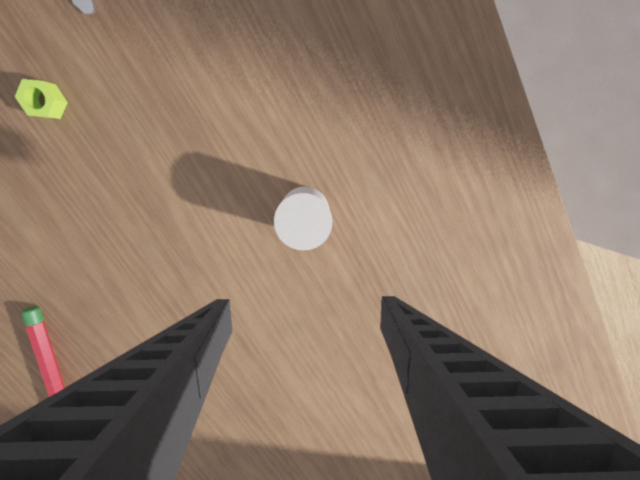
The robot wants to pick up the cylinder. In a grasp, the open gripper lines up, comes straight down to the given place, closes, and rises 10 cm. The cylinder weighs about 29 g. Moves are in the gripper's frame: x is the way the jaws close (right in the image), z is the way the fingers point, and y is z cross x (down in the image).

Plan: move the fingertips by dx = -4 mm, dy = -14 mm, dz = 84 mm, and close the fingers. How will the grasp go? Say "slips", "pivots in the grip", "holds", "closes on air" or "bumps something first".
holds

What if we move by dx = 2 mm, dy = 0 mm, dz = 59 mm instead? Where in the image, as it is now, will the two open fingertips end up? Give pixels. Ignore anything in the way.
(262, 263) and (362, 261)
